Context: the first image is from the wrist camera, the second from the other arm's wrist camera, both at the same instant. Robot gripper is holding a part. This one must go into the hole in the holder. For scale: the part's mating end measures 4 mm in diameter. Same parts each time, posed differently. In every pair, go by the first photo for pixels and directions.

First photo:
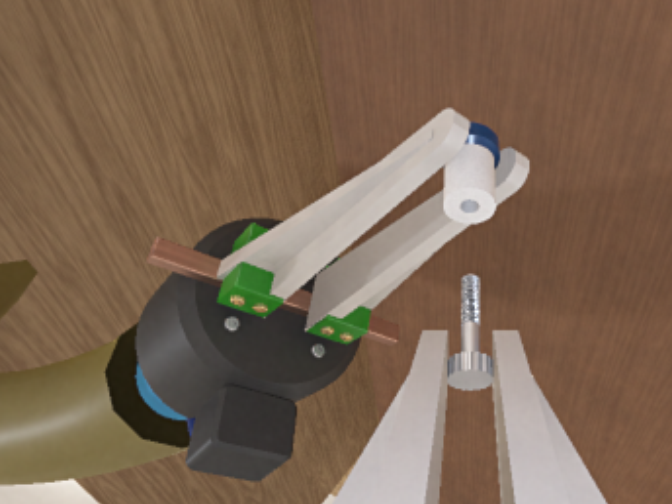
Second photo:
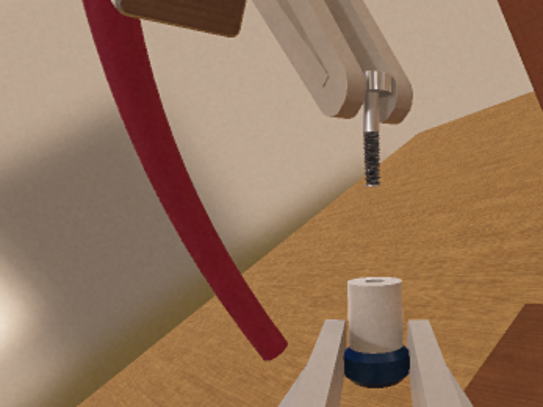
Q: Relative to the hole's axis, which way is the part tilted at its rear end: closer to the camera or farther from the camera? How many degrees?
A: 0 deg
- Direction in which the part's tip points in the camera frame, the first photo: [-0.01, -0.80, 0.60]
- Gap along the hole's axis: 22.3 mm

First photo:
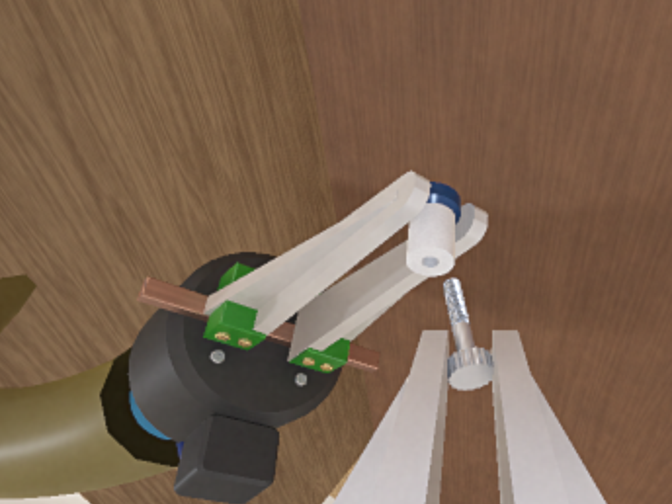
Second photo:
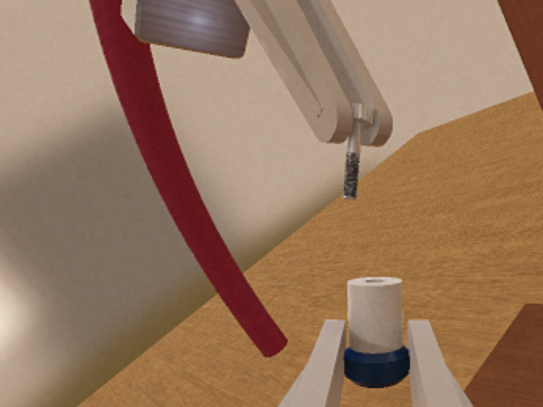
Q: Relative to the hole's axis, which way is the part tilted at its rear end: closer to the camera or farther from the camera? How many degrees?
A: 6 deg closer
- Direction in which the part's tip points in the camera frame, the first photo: [-0.21, -0.73, 0.65]
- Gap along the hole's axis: 19.7 mm
